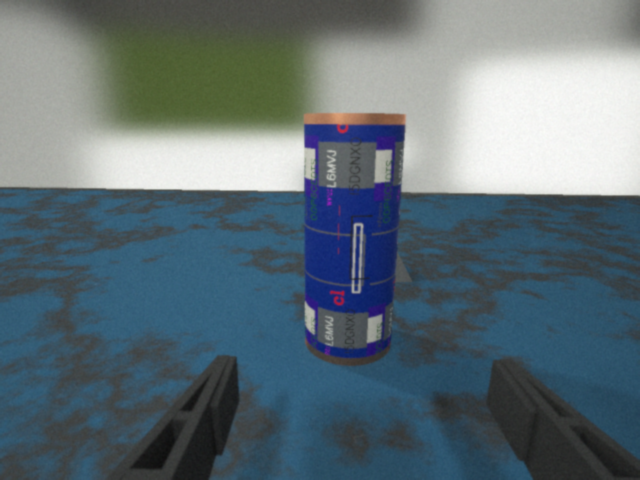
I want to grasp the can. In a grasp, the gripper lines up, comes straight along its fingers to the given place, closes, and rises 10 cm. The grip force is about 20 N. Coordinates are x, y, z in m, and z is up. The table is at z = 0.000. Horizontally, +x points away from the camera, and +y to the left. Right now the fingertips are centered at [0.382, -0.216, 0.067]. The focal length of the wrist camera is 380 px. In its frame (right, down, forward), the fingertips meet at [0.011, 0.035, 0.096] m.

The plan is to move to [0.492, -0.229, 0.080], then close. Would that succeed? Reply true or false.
false

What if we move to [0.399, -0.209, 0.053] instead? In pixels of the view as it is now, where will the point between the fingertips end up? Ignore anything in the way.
[332, 384]

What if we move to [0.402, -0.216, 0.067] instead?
[356, 338]

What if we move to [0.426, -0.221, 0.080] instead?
[365, 267]

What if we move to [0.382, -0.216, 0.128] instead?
[374, 128]
